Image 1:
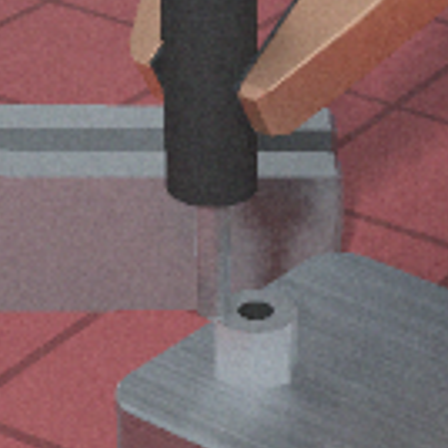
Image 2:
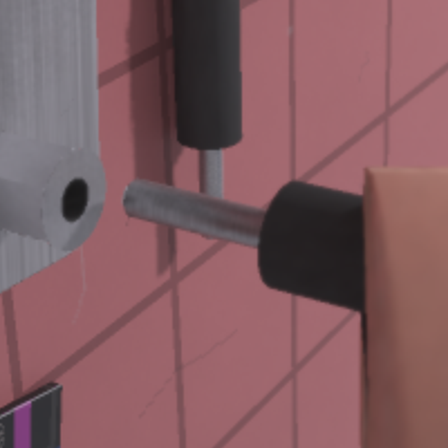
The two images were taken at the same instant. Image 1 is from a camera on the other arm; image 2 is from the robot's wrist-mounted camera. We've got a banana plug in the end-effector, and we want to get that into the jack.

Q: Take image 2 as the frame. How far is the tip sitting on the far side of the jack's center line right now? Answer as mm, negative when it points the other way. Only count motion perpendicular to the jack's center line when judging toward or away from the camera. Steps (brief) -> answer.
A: Image 2: tip at [129, 196], jack at [74, 200]
Image 1: tip at [214, 314], jack at [255, 310]
Let g be the gap along the axis, d the offset away from image 2's camera, and s the offset downward in image 2
s ≈ -1.7 mm
In image 2 it looks 5.3 mm out along the axis: 0.83 g + 0.56 d = 5.3
In image 1 it looks -5.0 mm across the axis (right is positive): -0.91 d - 0.42 s = -5.0
Solving: g = 2.1 mm, d = 6.3 mm
Answer: 6.3
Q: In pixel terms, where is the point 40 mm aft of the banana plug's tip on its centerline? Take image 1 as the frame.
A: [209, 13]
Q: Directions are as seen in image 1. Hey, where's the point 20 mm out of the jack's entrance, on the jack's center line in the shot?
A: [255, 170]
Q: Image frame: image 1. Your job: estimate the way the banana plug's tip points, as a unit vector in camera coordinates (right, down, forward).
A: [-0.12, 0.85, 0.52]
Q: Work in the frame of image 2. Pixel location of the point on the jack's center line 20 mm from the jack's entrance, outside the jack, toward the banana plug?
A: [250, 244]
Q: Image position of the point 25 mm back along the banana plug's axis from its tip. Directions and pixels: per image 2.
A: [350, 250]
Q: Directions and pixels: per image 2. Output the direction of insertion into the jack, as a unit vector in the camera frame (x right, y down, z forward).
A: [-0.88, -0.22, 0.43]
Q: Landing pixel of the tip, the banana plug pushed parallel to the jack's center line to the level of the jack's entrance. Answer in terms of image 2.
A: [112, 192]
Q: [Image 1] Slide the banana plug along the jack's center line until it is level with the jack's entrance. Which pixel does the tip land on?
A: [214, 329]
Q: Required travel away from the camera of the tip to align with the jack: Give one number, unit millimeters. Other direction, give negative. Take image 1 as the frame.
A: 4.1
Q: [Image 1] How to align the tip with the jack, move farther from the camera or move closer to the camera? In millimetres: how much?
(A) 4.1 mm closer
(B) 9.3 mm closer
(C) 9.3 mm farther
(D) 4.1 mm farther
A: D
